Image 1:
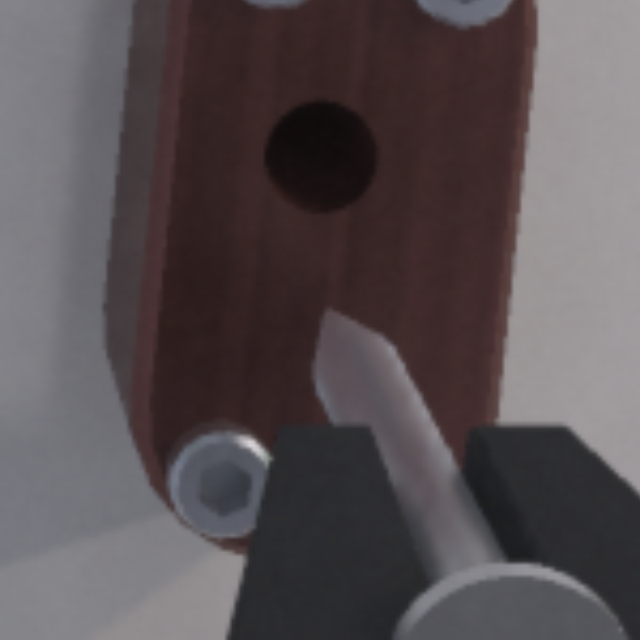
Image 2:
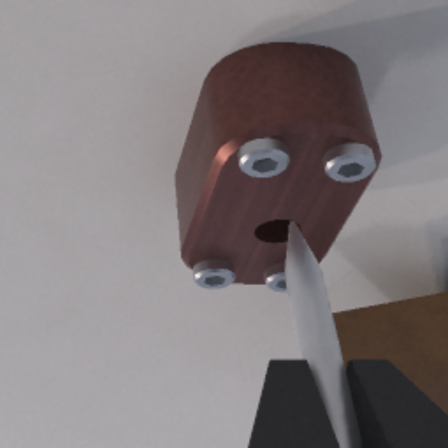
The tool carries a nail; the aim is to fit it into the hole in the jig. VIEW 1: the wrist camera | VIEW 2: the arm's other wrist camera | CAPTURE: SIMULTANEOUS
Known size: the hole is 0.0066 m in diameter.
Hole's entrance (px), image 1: [321, 157]
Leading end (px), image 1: [329, 315]
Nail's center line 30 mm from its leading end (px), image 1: [474, 614]
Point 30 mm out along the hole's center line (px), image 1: [474, 380]
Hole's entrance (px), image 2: [277, 231]
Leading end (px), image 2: [292, 222]
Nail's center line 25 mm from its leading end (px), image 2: [335, 423]
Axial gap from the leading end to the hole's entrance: 3 mm
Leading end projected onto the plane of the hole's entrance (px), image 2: [288, 201]
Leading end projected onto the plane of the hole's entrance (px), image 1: [317, 293]
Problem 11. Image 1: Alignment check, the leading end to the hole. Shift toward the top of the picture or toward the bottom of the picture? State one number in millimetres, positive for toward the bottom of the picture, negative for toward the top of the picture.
-8
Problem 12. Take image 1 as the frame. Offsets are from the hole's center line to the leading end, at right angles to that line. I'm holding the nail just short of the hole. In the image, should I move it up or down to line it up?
up
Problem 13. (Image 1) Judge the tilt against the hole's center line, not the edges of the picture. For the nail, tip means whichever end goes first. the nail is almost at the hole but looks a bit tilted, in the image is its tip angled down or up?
its tip is angled up.
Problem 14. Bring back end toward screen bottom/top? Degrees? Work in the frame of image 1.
Toward screen top, 1.5°
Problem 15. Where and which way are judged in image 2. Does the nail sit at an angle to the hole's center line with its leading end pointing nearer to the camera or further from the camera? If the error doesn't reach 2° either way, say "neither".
neither
